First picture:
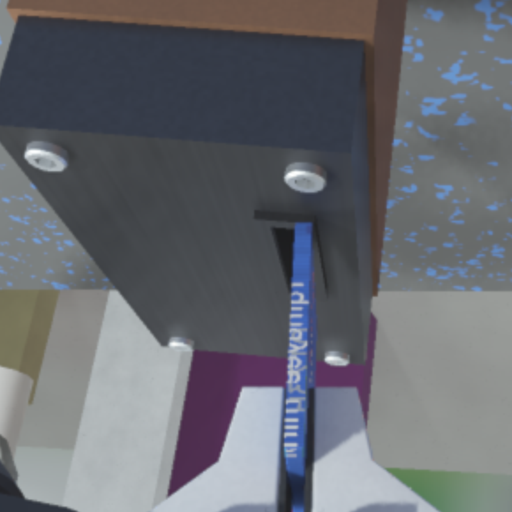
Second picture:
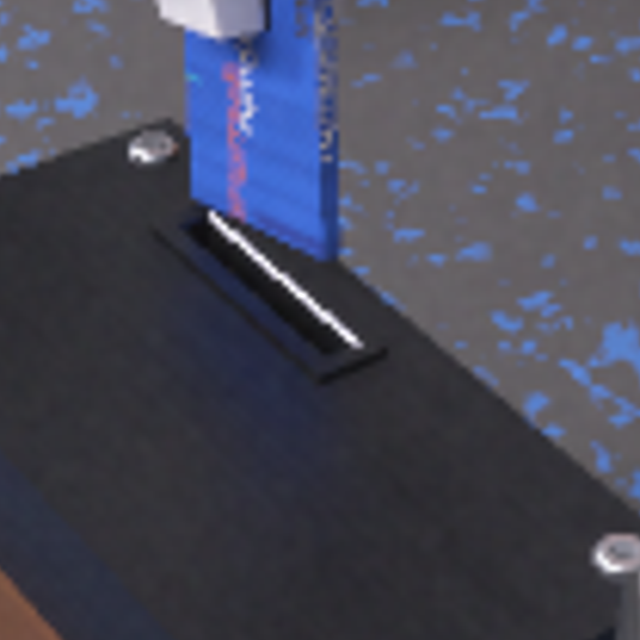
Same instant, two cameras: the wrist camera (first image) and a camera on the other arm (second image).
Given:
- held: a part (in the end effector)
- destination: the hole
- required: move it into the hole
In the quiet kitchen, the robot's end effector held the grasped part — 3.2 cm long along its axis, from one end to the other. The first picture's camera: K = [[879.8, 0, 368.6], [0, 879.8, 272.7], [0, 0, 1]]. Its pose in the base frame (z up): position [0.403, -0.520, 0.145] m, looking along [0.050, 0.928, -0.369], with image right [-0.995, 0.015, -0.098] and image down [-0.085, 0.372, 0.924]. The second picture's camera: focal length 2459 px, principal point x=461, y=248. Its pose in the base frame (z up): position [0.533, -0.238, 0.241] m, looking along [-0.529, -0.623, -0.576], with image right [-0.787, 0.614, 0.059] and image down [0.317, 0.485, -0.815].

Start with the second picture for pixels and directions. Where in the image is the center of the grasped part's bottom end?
x=264, y=226
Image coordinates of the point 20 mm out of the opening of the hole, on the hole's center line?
x=268, y=109
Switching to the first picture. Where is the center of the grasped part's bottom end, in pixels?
x=307, y=276
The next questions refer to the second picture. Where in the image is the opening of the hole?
x=265, y=282
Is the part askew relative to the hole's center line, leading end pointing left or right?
Right
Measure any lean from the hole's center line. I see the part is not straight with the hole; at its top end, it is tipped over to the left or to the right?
It is tipped to the left.
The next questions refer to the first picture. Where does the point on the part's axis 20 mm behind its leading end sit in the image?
x=302, y=402
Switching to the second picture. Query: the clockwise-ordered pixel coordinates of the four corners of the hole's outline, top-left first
x=181, y=225, x=209, y=215, x=354, y=342, x=325, y=354
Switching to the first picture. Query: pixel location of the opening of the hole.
x=294, y=265
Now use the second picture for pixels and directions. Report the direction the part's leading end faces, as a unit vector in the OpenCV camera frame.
[0.01, 0.94, 0.34]
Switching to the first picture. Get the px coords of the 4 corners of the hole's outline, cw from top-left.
x=272, y=228, x=298, y=230, x=312, y=296, x=291, y=294
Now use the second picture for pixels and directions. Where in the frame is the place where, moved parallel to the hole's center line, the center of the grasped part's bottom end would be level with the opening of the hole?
x=263, y=253
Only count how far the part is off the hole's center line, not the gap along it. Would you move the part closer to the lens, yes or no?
Yes
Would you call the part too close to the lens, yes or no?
No
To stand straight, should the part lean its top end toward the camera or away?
toward
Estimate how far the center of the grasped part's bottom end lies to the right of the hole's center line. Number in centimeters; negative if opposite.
-0.02
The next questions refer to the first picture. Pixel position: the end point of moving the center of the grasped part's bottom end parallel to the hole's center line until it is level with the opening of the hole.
x=309, y=255
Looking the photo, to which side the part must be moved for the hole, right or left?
Left
